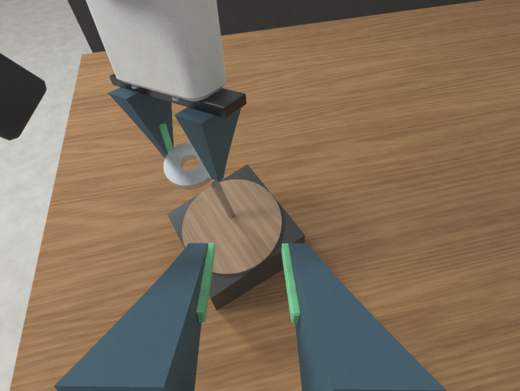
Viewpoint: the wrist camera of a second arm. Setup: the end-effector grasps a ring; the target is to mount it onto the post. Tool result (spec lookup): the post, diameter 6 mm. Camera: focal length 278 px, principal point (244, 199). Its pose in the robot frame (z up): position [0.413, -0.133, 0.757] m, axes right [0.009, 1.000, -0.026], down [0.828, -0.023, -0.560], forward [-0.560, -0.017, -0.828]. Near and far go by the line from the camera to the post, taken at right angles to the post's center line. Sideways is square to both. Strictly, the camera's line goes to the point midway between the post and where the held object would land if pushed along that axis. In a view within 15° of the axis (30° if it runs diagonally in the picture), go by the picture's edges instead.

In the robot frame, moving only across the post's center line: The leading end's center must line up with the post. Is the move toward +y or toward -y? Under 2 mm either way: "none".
+y

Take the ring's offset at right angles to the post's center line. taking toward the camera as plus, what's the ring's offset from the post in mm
-17.8 mm

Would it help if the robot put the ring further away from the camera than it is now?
No

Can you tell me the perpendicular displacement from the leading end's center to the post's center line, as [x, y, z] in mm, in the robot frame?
[12.1, 15.5, 1.3]

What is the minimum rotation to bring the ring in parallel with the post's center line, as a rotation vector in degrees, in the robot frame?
[6, -1, -1]

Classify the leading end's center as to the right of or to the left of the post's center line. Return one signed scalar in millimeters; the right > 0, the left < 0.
-8.4

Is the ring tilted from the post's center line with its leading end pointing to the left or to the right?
left

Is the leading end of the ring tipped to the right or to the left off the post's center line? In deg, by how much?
left, 5°

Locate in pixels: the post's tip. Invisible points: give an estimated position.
(215, 184)

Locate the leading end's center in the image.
(191, 167)

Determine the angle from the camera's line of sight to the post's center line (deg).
36°

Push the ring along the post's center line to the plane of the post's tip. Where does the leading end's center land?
(194, 172)
